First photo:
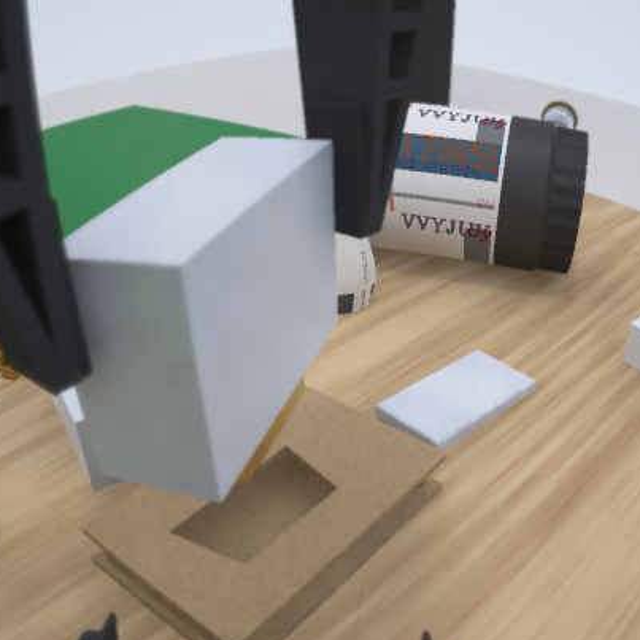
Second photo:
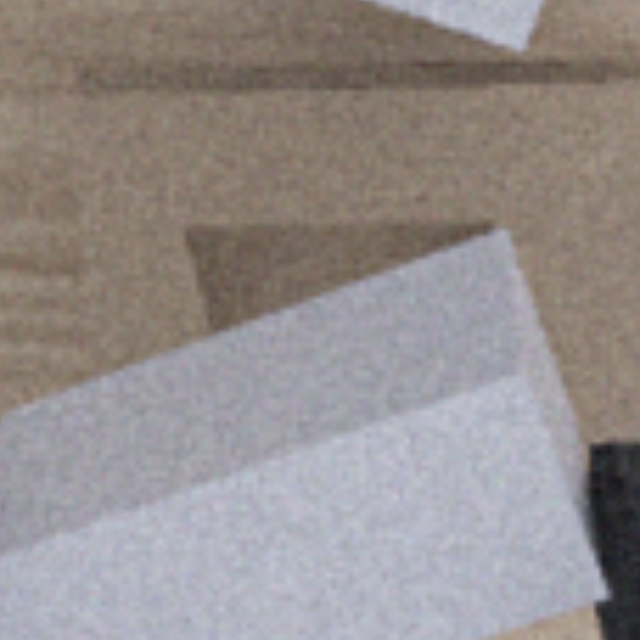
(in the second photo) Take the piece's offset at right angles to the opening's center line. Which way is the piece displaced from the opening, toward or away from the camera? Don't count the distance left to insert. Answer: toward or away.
away
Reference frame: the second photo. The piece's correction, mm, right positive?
5.0 mm
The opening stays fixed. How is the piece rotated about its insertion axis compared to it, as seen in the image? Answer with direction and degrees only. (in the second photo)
counterclockwise 20 degrees
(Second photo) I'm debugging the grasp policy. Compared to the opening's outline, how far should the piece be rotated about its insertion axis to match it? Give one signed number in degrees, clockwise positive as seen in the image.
20°
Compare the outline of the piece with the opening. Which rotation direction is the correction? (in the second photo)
Clockwise
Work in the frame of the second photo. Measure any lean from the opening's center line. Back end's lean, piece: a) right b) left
b
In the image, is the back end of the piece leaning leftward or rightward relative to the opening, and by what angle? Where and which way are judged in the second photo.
Leftward, 2°
